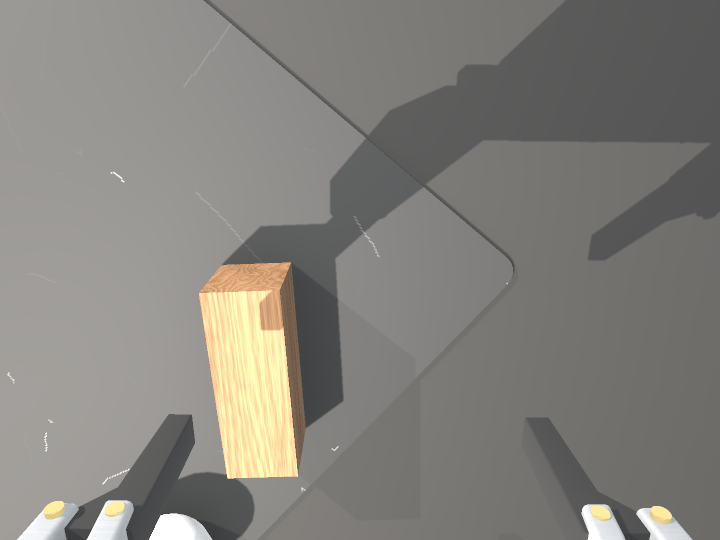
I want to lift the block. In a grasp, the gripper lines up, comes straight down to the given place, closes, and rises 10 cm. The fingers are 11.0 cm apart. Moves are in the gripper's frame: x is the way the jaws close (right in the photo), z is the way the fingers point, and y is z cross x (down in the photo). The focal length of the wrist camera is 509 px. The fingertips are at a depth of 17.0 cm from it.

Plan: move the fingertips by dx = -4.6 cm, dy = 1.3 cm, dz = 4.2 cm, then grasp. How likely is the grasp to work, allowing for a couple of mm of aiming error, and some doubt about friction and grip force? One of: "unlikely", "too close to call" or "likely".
too close to call

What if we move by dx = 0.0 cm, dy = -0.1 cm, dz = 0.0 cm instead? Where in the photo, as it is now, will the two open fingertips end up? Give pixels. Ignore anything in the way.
(193, 428) and (523, 430)

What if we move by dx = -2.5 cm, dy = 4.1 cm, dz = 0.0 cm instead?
(136, 524) and (441, 527)

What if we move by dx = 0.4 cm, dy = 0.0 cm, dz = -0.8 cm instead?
(197, 444) and (541, 447)

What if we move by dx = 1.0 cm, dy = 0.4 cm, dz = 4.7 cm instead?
(251, 368) and (511, 370)
